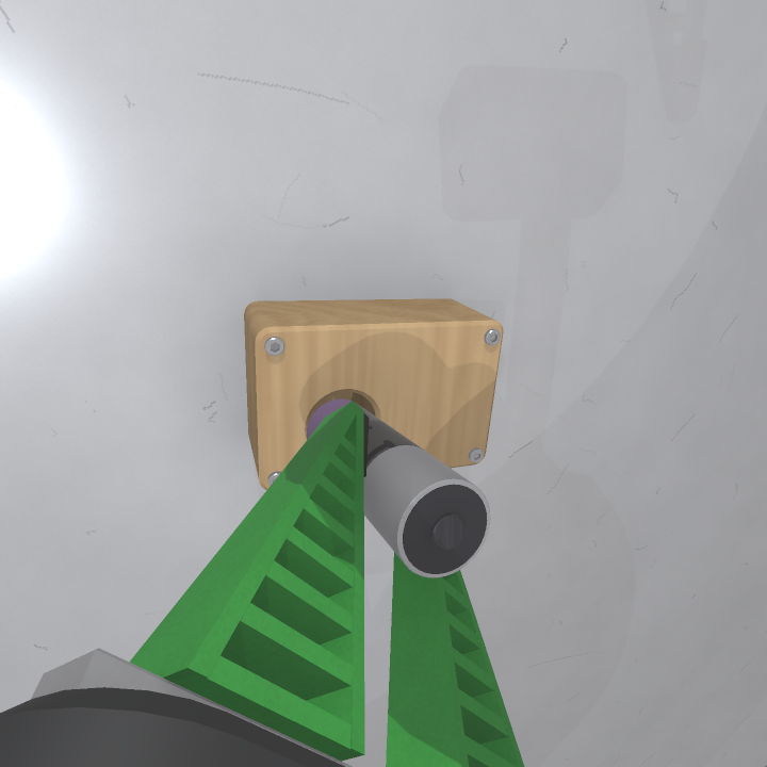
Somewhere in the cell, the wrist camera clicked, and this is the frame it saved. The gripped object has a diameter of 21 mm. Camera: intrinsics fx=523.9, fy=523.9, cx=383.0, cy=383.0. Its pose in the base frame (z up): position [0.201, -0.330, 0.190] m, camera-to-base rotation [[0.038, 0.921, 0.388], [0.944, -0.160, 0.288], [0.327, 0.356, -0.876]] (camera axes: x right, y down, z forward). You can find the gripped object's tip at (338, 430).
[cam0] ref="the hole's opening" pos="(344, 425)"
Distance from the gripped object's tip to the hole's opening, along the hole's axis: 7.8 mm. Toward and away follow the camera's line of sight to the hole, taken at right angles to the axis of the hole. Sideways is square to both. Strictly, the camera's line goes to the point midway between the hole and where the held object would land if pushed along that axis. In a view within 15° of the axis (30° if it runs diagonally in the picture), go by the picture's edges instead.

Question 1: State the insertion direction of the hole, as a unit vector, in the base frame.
[0.00, 0.00, -1.00]
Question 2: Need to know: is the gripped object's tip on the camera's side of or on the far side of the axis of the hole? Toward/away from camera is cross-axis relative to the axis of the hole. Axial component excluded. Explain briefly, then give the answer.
Leading end at (338, 430), hole at (344, 425)
Gap along the axis ≈ 7.8 mm
Pushed straight in, it lands at (332, 420)
Its miss has a component of 10.3 px towards the camera
Scale that way ≈ 2.62 px/mm
Offset = 10.3 / 2.62 = 3.9 mm
=> Camera's side
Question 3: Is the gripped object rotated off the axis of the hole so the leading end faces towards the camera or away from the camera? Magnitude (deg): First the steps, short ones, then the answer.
Leading end at (338, 430)
50 mm back along its center line: (404, 491)
If it were straight, that would be at (392, 523)
The difference has a component of 18.9 px towards the camera
At about 3.34 px/mm, that's 18.9 / 3.34 = 5.7 mm
Its tail end leans asin(5.7 / 50) = 7° that way, so its leading end points away from the camera
=> 7 deg away
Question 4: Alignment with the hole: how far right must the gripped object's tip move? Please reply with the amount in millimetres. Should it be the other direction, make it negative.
2.4
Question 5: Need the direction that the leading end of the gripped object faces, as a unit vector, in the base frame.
[0.15, -0.07, -0.99]
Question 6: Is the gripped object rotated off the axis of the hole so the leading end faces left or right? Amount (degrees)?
7 deg left
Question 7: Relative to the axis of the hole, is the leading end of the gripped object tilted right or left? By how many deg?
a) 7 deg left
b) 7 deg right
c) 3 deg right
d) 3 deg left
a
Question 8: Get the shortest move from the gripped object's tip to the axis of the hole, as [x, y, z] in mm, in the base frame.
[2.7, 3.8, 0.0]
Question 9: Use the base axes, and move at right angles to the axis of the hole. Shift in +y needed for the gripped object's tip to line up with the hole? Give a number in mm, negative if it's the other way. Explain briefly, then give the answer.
Move right ≈ 2.4 mm, along [-0.39, 0.92, 0.00]
Move away from the camera ≈ 3.9 mm, along [0.92, 0.39, 0.00]
y: 2.4 × 0.92 + 3.9 × 0.39 = 3.7 mm
=> 3.7
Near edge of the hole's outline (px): (328, 398)
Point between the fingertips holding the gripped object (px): (381, 449)
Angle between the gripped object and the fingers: 33 deg
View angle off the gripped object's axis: 24 deg
